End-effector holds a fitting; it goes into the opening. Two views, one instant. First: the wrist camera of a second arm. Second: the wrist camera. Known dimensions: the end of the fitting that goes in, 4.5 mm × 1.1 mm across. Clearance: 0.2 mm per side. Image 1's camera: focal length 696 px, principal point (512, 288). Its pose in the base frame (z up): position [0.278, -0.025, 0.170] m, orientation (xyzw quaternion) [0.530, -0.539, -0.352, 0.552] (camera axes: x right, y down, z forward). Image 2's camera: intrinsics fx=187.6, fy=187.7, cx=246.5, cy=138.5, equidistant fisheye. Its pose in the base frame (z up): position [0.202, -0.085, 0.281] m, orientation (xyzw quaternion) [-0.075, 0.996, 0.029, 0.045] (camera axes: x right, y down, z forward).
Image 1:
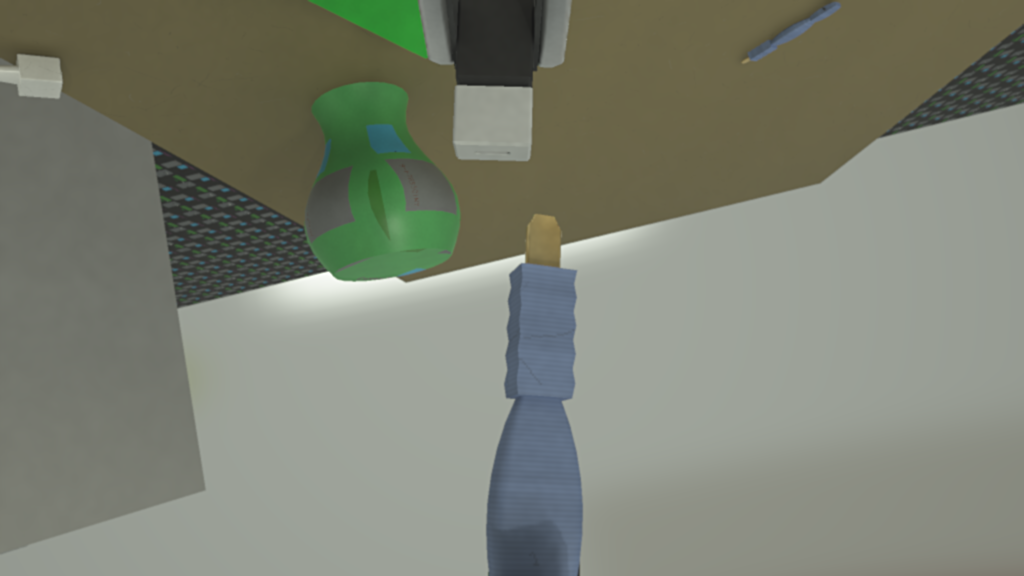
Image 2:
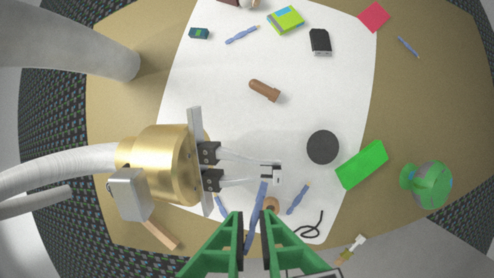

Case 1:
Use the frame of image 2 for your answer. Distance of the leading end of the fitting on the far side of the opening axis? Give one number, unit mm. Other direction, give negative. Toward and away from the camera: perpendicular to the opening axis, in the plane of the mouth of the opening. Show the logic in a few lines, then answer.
Image 2: tip at (264, 180), opening at (278, 180)
Image 1: tip at (544, 216), opening at (492, 153)
Let g be the gap along the axis, d the offset away from image 2's camera, and s the offset to the right in image 2
s ≈ -10.1 mm
In image 2 it looks -1.9 mm out along the axis: 0.51 g + 0.86 d + 0.06 s = -1.9
In image 1 it looks 7.5 mm out along the axis: 0.95 g + 0.05 d + 0.3 s = 7.5
Solving: g = 11.5 mm, d = -8.3 mm
So: -8.3

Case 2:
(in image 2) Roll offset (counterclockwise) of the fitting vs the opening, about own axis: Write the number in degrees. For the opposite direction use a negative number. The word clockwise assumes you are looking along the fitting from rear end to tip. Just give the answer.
-17

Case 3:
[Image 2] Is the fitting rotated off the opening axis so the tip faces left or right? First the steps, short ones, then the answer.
Tip at (264, 180)
50 mm back along its center line: (251, 230)
If it were straight, that would be at (267, 229)
The difference has a component of 15.7 px left
At about 2.01 px/mm, that's 15.7 / 2.01 = 7.8 mm
Its rear end leans asin(7.8 / 50) = 9° that way, so its tip points right
So: right

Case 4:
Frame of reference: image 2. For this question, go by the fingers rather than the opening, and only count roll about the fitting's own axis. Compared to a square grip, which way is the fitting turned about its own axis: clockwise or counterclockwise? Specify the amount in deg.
clockwise, 16 deg
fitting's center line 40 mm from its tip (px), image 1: (533, 558)
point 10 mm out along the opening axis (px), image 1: (490, 222)
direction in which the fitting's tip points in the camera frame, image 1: [0.04, -0.96, 0.27]
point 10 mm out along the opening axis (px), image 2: (279, 187)
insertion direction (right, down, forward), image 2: [0.06, -0.30, 0.95]
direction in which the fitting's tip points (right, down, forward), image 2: [0.21, -0.31, 0.93]
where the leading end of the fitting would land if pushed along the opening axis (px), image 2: (264, 173)
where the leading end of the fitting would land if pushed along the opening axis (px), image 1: (546, 127)

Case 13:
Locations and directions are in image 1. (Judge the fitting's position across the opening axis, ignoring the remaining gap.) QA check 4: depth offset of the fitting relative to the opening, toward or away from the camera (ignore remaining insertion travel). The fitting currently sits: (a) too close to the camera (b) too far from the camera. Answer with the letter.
a

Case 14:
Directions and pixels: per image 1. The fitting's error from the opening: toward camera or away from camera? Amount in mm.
Toward camera, 11.0 mm.
